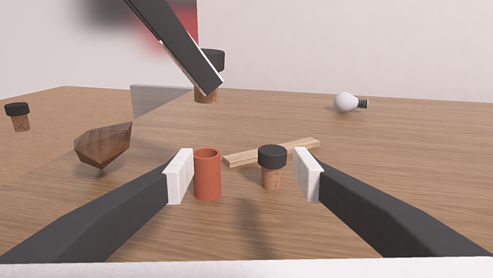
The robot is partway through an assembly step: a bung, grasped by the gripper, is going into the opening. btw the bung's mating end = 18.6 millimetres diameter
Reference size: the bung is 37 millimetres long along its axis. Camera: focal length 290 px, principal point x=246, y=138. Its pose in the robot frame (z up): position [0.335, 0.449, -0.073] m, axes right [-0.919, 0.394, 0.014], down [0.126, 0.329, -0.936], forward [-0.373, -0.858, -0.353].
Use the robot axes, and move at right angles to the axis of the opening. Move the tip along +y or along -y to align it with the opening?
-y

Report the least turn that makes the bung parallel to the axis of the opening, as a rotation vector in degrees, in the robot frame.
[2, 3, 0]

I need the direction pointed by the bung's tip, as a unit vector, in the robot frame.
[0.04, -0.04, -1.00]

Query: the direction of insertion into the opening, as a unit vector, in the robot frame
[0.00, 0.00, -1.00]

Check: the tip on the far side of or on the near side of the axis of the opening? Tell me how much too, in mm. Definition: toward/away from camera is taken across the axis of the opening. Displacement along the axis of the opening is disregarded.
6.5 mm to the near side

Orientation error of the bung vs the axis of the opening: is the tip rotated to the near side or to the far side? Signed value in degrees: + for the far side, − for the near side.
1

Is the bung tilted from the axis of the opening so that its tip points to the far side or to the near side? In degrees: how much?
1 degree to the far side

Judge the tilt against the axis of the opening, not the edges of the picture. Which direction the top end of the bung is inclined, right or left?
It is inclined to the right.

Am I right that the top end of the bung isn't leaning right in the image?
No

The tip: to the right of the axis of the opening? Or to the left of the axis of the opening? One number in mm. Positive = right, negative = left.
1.3

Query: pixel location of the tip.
x=205, y=100

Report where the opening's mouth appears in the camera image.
x=206, y=153

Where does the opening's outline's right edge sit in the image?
x=217, y=152

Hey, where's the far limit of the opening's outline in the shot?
x=205, y=148

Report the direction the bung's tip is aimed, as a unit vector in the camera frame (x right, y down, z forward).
[-0.07, 0.93, 0.37]

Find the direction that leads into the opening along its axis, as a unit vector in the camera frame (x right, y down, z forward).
[-0.01, 0.94, 0.35]

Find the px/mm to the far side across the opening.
0.5

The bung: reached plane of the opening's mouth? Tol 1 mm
No

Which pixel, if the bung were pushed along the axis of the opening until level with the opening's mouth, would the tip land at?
x=207, y=156

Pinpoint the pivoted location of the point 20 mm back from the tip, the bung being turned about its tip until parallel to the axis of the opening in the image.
x=204, y=74

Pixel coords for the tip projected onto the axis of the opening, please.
x=204, y=98

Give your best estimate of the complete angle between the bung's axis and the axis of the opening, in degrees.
3
